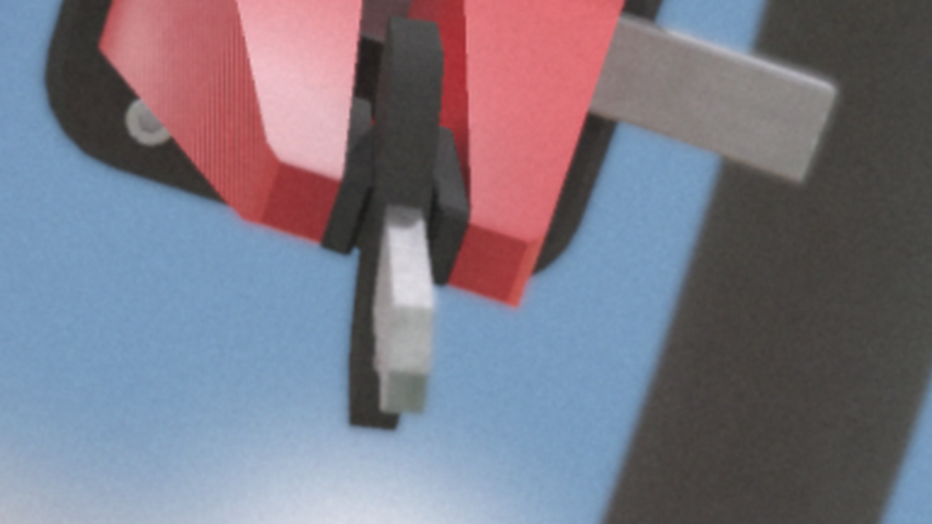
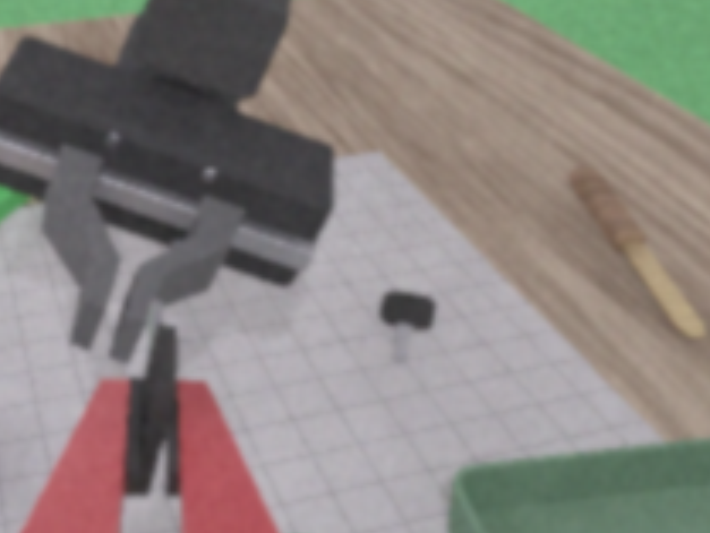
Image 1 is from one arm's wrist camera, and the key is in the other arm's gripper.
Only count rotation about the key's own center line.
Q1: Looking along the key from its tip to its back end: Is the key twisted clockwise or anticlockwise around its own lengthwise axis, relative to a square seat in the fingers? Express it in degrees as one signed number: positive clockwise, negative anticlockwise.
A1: -12
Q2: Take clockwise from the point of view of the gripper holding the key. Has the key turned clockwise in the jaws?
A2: yes
